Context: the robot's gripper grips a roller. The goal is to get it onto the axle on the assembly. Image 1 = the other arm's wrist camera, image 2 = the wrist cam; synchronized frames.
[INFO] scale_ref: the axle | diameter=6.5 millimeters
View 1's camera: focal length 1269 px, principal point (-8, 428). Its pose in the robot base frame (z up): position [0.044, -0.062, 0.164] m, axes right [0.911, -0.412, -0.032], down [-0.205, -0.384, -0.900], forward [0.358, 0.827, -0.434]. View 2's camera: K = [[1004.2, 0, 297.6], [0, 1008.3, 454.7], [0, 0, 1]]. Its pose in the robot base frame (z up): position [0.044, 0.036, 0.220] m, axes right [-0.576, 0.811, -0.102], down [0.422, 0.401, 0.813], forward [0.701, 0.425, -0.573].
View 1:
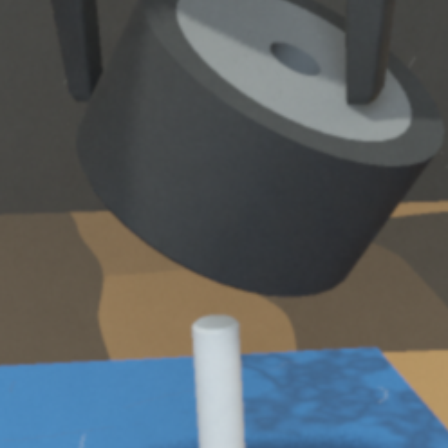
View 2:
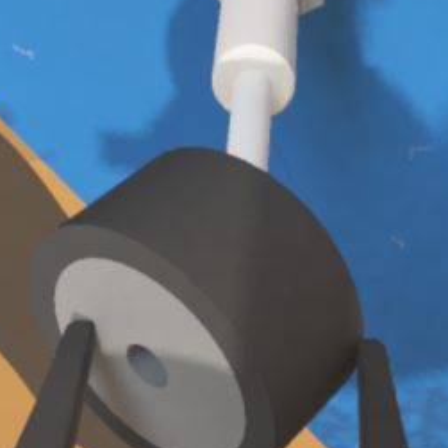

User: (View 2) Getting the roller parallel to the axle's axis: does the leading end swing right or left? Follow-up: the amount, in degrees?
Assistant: Left, 34°
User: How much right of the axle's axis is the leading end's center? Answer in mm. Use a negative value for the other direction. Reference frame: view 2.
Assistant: +1.0
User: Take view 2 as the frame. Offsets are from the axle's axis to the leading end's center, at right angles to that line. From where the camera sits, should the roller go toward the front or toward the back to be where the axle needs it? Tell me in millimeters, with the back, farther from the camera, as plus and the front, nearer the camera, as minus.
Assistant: -3.7 mm
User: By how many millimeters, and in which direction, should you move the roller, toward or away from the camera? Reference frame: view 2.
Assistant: 3.7 mm toward the camera
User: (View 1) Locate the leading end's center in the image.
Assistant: (215, 194)
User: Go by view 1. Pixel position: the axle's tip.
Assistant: (215, 322)
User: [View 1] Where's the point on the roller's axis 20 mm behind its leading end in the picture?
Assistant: (287, 71)
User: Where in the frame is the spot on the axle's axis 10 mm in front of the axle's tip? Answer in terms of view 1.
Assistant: (211, 254)
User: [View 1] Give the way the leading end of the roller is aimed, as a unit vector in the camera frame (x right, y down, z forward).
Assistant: [-0.34, 0.66, 0.67]
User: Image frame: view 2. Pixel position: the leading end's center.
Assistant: (244, 280)
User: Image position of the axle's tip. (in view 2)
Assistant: (245, 184)
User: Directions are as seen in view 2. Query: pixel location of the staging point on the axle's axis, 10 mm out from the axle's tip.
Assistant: (241, 227)
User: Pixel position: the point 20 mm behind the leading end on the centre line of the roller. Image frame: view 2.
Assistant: (155, 358)
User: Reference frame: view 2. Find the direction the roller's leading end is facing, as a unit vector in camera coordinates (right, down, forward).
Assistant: [0.57, -0.62, 0.54]
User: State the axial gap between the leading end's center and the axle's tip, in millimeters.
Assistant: 17.3 mm
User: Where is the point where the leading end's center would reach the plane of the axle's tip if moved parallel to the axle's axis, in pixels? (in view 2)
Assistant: (249, 204)
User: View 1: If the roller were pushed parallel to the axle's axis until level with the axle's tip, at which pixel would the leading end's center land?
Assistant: (221, 312)
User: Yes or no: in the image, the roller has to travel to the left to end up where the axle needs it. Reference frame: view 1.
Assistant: Yes
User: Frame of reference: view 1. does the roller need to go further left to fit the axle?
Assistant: yes
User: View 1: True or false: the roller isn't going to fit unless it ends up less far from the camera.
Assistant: True
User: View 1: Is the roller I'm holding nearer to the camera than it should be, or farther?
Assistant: It's farther than it should be.
